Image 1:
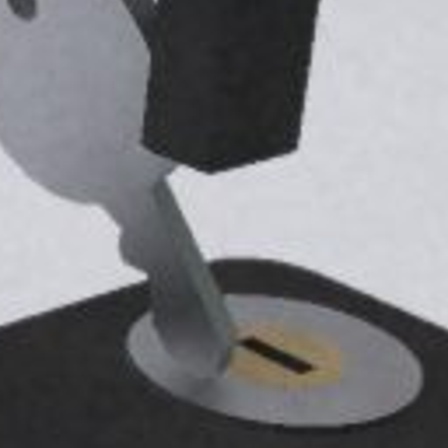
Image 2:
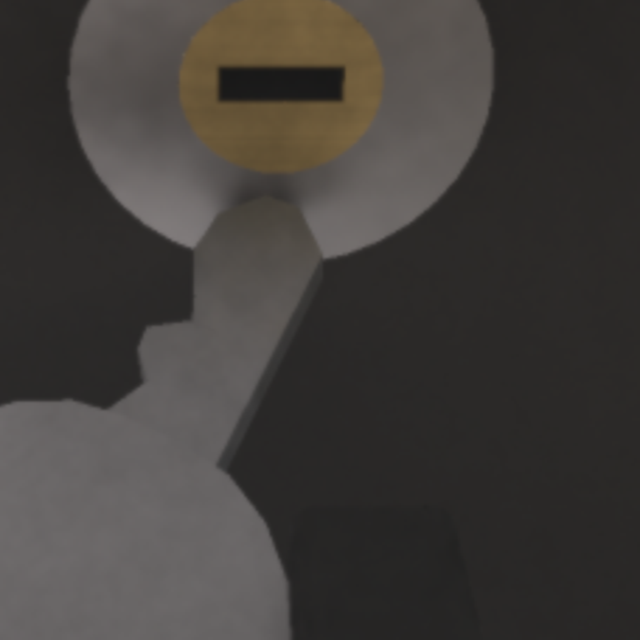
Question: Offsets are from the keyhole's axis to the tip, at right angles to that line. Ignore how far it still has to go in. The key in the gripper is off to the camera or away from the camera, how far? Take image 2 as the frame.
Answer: Away from the camera, 10.0 mm.
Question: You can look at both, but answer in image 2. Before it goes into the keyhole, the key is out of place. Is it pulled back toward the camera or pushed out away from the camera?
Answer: Pushed out
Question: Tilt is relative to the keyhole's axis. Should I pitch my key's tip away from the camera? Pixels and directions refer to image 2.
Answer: Yes.
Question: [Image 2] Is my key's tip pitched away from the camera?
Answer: No.
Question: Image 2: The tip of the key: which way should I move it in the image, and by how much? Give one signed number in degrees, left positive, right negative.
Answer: 31°
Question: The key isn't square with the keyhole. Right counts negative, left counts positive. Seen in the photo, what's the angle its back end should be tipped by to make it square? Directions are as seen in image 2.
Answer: -31°
